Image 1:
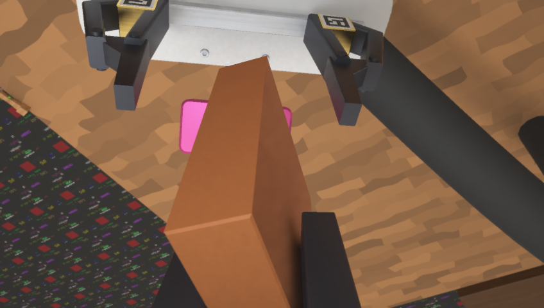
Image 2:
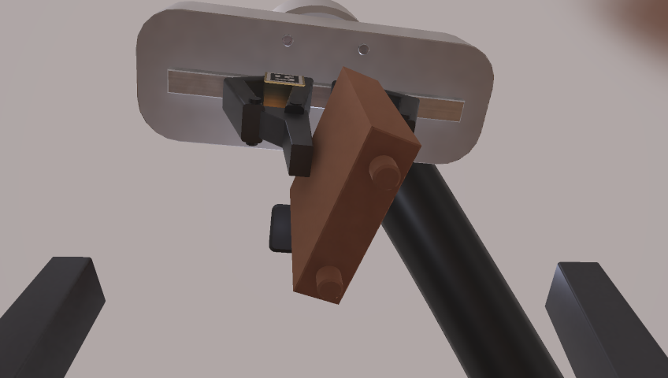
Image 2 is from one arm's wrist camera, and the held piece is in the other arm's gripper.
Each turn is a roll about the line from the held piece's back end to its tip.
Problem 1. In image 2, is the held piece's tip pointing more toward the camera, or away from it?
toward
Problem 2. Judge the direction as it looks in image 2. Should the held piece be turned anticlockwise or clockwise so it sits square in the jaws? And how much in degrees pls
anticlockwise, 16°
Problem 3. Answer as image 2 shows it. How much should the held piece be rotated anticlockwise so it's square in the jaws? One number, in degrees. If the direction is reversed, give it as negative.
16
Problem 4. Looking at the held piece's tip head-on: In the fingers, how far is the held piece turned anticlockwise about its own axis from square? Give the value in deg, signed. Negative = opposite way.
-16
